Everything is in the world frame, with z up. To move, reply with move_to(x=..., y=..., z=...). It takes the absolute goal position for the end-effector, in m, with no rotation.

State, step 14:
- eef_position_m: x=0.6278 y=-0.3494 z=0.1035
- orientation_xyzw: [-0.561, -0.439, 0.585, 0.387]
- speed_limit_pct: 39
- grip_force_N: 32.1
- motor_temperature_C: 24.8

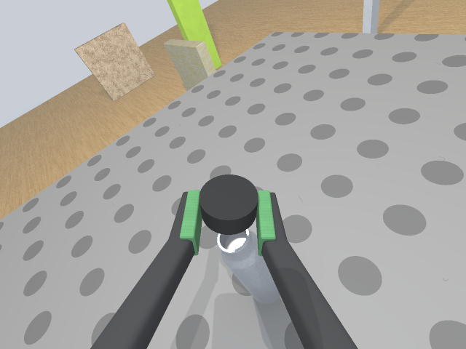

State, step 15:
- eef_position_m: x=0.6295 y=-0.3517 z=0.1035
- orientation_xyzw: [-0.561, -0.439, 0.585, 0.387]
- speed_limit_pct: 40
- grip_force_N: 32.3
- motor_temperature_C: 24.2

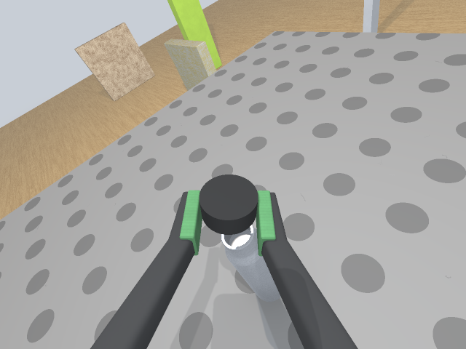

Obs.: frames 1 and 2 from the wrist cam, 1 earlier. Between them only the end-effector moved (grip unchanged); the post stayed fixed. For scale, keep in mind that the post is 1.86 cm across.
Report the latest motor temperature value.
24.2 C
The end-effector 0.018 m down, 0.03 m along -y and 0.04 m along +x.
move_to(x=0.6695, y=-0.3817, z=0.0855)
